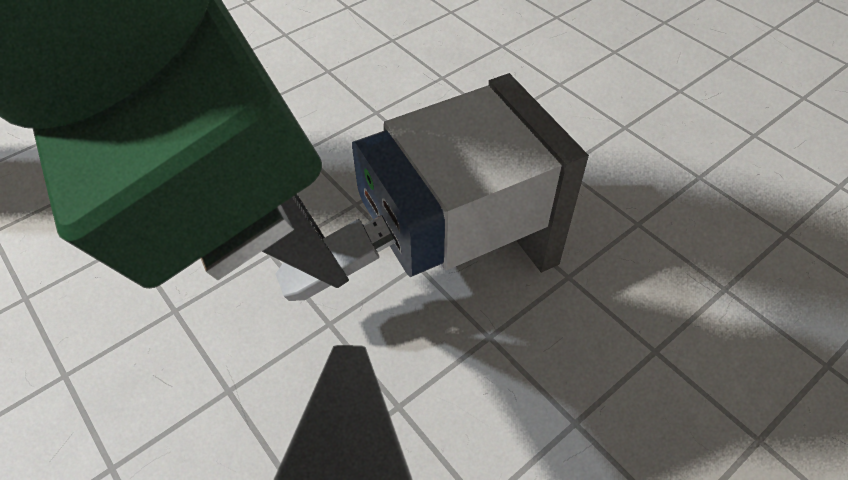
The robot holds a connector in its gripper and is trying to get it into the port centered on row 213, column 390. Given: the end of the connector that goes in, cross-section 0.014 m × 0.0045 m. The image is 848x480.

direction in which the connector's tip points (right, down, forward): [0.87, -0.49, 0.00]
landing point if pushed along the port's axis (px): x=391, y=225
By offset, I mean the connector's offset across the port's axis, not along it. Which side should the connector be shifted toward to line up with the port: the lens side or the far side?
the lens side
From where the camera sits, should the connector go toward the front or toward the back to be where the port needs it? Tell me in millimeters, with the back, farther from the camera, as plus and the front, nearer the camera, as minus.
-6 mm
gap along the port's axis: 2 mm
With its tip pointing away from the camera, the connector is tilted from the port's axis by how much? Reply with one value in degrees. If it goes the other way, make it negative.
-16.0
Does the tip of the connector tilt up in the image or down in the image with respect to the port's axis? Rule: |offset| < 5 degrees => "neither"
up
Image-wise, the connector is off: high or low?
Low
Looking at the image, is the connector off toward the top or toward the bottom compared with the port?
It's off toward the bottom of the image.
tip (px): x=388, y=227
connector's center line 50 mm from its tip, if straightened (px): x=273, y=273
